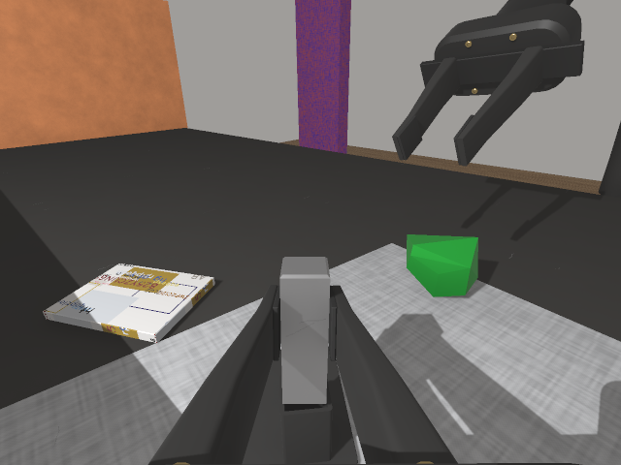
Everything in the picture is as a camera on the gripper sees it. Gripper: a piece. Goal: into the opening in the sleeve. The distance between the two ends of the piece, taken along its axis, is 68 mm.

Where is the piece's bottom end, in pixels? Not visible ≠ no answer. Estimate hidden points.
[304, 389]
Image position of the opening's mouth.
[304, 391]
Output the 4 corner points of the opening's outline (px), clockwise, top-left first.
[283, 376], [322, 373], [328, 407], [284, 411]
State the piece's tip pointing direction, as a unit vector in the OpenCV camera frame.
[-0.01, 0.94, 0.33]
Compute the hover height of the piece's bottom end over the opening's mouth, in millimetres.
1.2 mm
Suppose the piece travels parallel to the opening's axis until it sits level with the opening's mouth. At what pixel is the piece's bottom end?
[304, 391]
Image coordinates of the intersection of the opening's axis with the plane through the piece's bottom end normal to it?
[304, 389]
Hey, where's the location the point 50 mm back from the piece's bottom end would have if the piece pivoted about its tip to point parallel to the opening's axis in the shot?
[301, 307]
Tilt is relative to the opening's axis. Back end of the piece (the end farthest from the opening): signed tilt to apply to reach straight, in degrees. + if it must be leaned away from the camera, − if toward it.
-5.0°
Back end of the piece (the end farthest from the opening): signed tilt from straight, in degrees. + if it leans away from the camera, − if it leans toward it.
5.0°
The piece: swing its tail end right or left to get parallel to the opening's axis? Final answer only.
left
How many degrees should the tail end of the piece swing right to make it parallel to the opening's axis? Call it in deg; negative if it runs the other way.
-1.7
